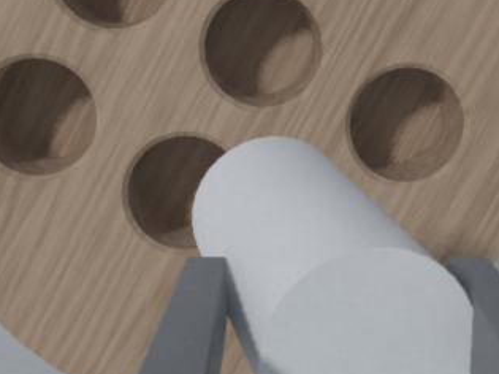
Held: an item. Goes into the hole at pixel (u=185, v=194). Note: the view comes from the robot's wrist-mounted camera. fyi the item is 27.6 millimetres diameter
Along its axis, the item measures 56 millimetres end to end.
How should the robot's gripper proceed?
Tilt the item's tail end 9° left and 4° up in the image, pivoting on its tip. Shift the item 15.8 mm left and 12.4 mm down in the image. Then guide it straight in.
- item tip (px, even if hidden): (270, 212)
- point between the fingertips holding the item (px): (336, 291)
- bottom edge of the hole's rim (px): (186, 250)
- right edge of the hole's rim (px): (244, 193)
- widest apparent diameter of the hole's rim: 117 px
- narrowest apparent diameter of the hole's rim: 113 px
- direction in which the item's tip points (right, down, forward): [-0.22, -0.23, 0.95]
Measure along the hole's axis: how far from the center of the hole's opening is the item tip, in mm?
Can't tell exactly from nearly end-on: about 64 to 89 mm. A look from the side would settle it.
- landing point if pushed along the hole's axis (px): (251, 142)
